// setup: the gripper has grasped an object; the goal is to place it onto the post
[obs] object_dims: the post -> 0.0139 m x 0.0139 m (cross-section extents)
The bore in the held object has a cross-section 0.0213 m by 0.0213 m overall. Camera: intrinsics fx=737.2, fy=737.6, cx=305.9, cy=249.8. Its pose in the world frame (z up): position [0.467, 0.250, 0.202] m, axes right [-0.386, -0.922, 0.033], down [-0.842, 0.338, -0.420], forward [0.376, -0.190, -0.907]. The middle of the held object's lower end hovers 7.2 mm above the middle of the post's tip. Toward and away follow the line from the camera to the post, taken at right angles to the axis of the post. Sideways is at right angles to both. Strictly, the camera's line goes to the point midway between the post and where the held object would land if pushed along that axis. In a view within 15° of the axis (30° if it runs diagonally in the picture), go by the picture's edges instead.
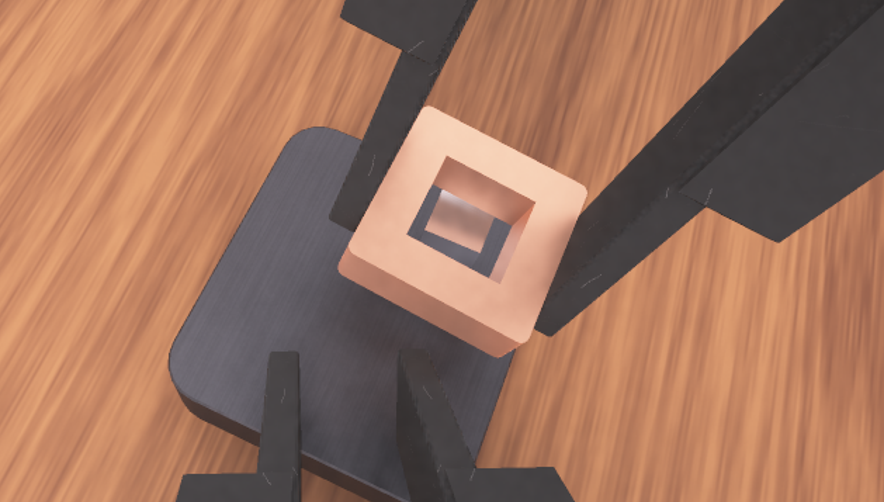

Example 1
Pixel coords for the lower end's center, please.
(452, 241)
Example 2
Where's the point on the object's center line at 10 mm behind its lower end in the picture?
(467, 223)
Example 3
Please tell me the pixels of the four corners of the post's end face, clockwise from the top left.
(445, 183), (499, 205), (480, 253), (424, 229)
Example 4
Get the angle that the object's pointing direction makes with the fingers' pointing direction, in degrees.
11°
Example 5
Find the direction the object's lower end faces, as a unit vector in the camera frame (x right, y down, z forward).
[-0.13, 0.36, 0.92]
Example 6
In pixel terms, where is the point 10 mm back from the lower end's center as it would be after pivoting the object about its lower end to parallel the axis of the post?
(463, 220)
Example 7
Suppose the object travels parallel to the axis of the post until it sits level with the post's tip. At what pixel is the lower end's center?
(446, 254)
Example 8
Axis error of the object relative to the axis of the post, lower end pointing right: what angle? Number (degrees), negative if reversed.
-7
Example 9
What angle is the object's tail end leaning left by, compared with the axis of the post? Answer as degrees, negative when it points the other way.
-7
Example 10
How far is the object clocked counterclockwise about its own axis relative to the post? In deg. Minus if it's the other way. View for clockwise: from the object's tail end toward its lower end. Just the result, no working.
-2
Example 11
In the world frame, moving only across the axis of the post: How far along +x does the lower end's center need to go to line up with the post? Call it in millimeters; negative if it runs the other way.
7.2
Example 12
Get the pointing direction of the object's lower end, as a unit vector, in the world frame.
[0.09, 0.07, -0.99]
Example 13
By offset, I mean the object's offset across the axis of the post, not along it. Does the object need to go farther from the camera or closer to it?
Farther from the camera, by 10.8 mm.
